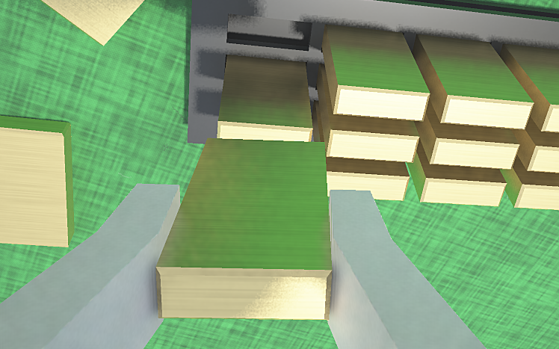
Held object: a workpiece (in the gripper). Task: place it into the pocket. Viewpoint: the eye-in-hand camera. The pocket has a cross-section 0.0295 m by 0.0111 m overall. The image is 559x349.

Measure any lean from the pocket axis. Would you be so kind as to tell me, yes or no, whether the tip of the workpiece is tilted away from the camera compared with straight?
Yes

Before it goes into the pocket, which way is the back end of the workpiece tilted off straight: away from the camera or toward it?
The back end is tilted 10° toward the camera.

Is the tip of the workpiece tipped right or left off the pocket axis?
Right

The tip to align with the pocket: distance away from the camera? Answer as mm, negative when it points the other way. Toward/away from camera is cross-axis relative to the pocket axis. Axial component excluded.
-0.2

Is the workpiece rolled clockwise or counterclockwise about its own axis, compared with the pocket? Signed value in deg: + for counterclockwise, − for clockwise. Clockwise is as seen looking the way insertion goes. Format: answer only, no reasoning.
4

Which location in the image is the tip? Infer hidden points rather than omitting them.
(266, 157)

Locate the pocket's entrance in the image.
(269, 32)

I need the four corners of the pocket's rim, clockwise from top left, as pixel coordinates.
(228, 13), (312, 22), (308, 51), (226, 42)

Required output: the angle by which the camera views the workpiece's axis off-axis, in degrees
24

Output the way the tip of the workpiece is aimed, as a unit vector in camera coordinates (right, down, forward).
[-0.07, -0.35, 0.93]

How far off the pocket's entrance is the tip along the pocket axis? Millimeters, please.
79.9 mm

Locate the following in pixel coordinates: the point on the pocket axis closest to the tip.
(269, 156)

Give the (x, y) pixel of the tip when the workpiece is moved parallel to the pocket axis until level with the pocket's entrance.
(267, 33)

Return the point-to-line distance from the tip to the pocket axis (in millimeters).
0.7
